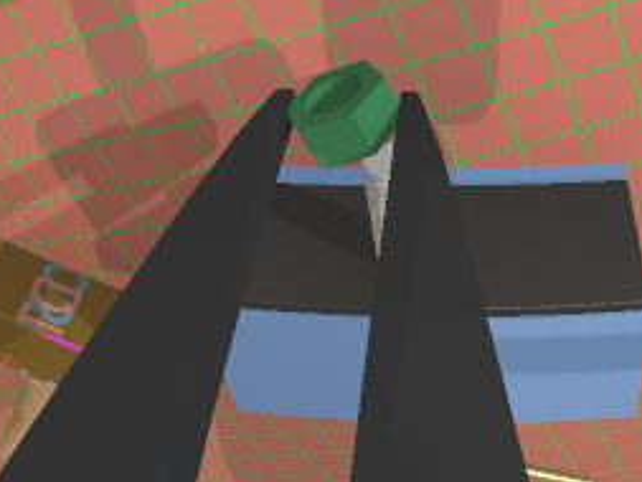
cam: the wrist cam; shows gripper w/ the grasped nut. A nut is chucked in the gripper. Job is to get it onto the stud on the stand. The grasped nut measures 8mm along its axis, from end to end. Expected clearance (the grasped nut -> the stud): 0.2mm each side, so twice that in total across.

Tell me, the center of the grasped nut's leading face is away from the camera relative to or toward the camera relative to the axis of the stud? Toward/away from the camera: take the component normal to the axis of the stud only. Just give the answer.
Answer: toward

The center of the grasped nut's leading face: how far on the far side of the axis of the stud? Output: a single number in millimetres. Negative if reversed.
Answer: -2

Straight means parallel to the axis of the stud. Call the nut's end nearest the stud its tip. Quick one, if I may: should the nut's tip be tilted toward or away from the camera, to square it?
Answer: Away

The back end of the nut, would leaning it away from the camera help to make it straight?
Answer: No

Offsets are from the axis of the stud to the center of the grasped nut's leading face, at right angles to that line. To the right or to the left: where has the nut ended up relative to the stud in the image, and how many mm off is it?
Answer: To the left, 5 mm

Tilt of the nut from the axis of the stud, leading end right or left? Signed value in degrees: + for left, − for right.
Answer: -19

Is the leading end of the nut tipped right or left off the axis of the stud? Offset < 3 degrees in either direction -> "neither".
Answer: right
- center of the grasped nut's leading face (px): (356, 133)
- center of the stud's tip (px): (389, 159)
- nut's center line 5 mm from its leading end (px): (342, 110)
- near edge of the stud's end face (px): (392, 177)
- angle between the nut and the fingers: 91 degrees
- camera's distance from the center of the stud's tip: 14.7 cm
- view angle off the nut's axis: 60 degrees
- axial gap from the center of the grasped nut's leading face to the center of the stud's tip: 8 mm
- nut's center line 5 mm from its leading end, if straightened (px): (352, 109)
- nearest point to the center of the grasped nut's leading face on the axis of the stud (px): (384, 121)
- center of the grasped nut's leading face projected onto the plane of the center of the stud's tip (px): (362, 171)
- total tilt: 20 degrees
